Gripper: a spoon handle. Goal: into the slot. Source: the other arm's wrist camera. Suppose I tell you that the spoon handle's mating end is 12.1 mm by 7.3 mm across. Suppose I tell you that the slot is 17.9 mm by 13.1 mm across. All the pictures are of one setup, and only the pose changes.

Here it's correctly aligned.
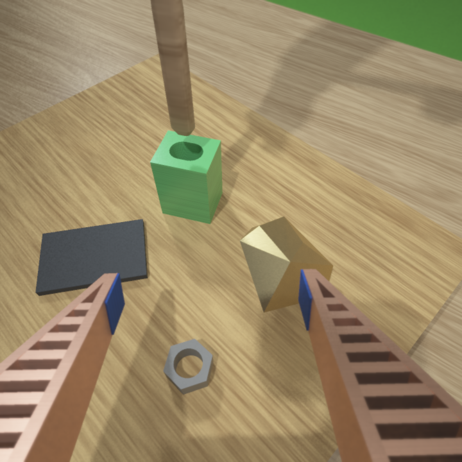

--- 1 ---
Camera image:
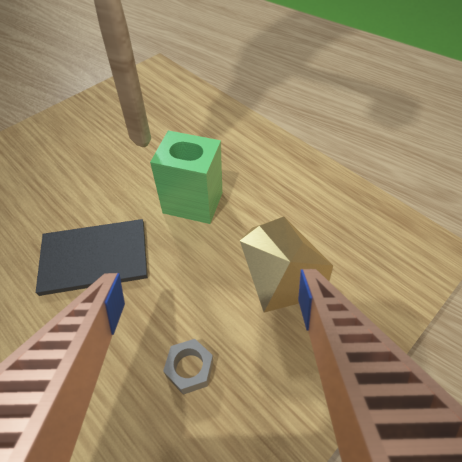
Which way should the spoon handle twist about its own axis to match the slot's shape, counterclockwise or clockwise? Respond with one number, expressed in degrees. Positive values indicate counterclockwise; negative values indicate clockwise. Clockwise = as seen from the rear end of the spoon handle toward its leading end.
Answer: +11
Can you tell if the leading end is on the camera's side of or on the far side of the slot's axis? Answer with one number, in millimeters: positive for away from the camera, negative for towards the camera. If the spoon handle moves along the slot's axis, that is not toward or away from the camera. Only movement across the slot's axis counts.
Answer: +8.6

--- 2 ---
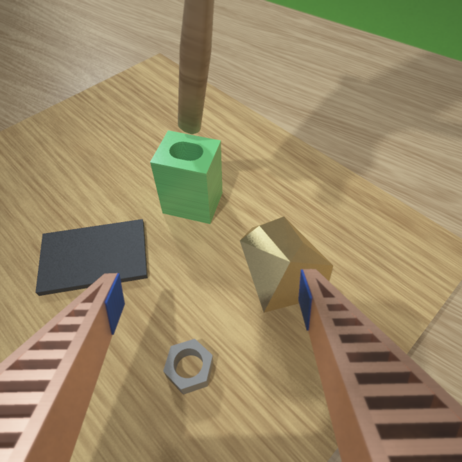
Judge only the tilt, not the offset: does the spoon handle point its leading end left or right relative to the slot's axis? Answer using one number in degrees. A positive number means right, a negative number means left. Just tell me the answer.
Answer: -6
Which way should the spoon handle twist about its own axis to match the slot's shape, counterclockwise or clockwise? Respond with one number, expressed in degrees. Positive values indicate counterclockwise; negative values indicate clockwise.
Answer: 0
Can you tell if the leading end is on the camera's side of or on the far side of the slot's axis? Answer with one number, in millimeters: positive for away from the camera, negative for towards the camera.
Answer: +9.8

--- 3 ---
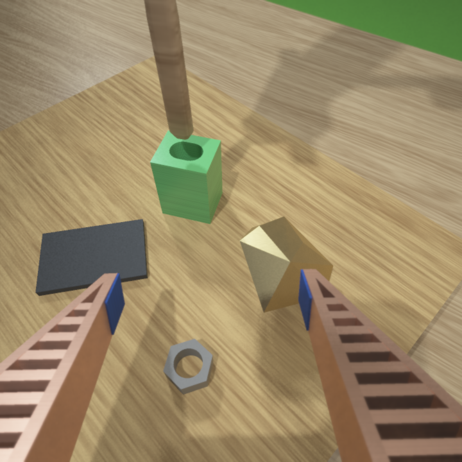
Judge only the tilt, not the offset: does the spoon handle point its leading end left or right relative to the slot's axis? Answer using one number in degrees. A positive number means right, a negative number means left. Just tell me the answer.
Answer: +1
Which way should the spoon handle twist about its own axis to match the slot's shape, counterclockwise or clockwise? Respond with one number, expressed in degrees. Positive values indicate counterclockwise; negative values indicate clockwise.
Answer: -2
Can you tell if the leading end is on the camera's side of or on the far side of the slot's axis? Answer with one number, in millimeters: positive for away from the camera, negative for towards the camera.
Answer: -0.3

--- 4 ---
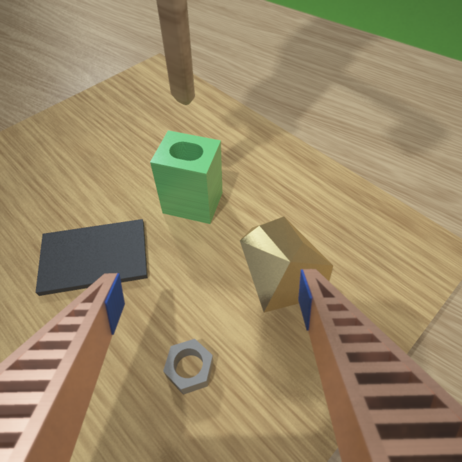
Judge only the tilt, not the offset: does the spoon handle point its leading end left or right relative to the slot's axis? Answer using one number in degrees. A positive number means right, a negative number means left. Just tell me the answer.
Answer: 0
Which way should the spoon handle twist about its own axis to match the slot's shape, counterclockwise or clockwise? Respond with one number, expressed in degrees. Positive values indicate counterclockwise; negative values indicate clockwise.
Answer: +16
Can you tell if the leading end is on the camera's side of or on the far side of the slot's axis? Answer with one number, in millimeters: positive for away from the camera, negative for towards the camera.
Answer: +5.9

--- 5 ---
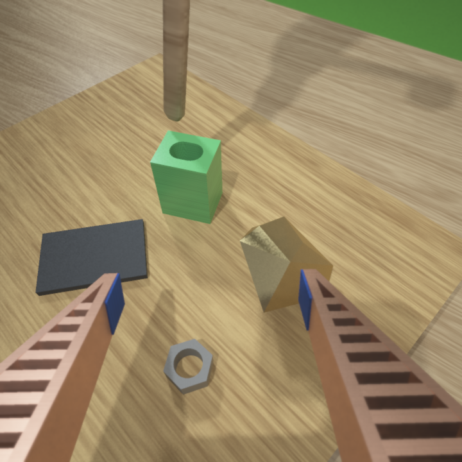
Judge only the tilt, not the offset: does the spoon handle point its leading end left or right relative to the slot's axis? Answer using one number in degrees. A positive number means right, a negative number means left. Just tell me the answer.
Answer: -8
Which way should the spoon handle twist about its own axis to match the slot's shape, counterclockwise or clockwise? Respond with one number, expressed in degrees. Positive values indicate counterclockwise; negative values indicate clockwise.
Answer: +7
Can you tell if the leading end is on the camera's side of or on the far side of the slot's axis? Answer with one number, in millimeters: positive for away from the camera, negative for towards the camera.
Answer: +23.3

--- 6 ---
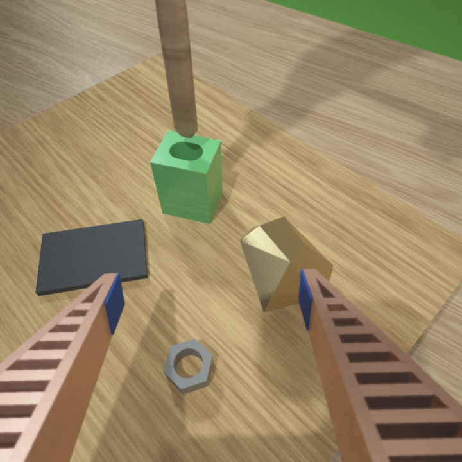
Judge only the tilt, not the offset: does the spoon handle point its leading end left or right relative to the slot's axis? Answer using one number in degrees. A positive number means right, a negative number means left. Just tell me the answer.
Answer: 0
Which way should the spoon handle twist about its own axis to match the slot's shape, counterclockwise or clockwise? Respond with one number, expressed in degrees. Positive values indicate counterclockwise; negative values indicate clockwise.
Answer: 0
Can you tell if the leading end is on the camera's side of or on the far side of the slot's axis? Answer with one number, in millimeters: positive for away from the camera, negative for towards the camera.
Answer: +2.5
